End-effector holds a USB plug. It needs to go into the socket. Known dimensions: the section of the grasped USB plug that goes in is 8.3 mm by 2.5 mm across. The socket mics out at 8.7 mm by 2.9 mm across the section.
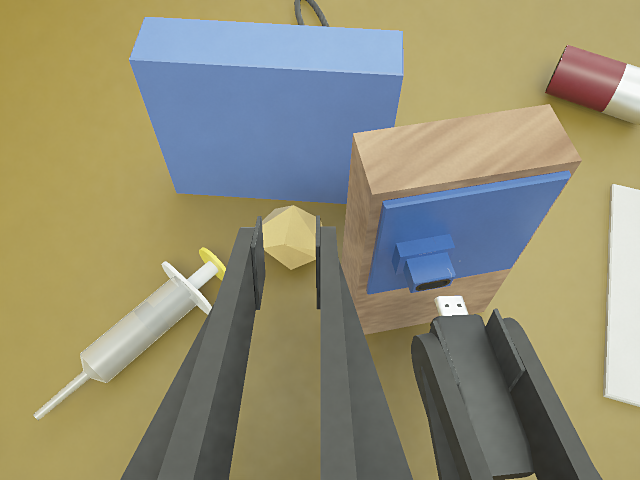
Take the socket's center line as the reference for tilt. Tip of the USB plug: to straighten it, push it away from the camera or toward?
Toward

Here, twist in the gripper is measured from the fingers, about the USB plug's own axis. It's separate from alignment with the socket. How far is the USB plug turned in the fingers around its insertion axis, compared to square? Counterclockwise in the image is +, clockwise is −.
-10°

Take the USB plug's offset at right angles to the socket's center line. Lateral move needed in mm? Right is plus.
-3 mm

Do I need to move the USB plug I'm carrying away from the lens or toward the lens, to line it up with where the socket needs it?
I need to move it away from the lens.

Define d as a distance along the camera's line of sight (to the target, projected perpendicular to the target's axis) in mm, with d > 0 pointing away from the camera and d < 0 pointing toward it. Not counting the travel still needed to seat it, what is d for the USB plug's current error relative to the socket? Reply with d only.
-3

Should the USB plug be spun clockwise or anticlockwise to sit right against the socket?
anticlockwise

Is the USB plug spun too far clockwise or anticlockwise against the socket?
clockwise
